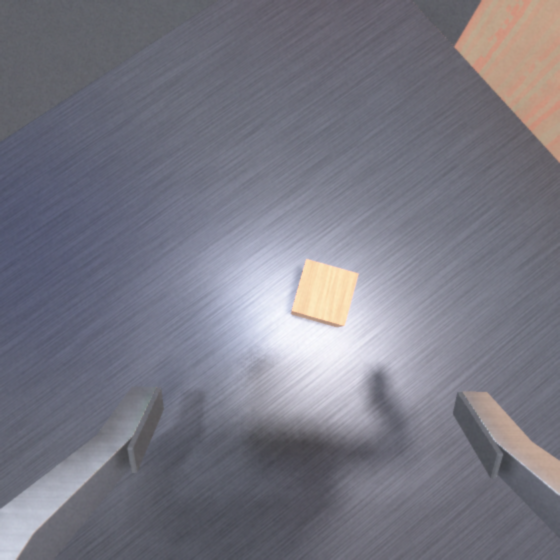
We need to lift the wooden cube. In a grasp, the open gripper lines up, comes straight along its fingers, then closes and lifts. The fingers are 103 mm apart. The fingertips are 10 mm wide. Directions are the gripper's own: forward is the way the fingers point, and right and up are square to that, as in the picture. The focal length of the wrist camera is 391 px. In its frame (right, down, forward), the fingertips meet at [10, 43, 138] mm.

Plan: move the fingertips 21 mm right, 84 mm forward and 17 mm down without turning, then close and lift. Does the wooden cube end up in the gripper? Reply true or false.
false
